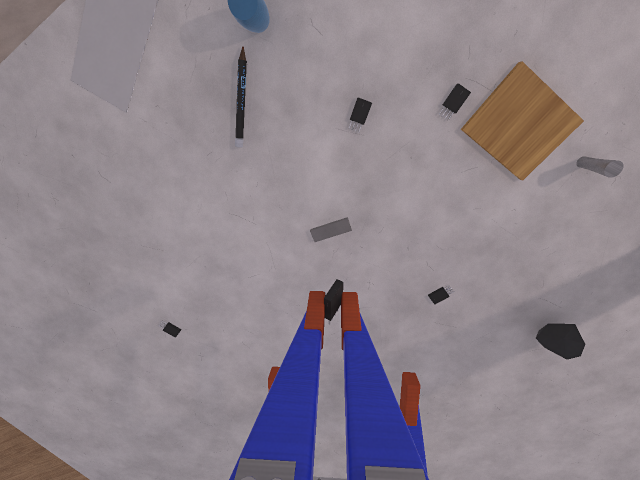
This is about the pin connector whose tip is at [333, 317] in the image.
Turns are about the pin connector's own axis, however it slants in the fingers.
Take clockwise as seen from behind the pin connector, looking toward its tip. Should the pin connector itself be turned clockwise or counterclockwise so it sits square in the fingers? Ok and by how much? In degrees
27° counterclockwise
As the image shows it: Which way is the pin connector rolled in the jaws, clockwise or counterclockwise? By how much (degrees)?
27° clockwise
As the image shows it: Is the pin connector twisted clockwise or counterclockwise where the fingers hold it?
Clockwise
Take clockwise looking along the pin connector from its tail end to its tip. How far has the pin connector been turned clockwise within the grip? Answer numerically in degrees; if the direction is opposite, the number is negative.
+27
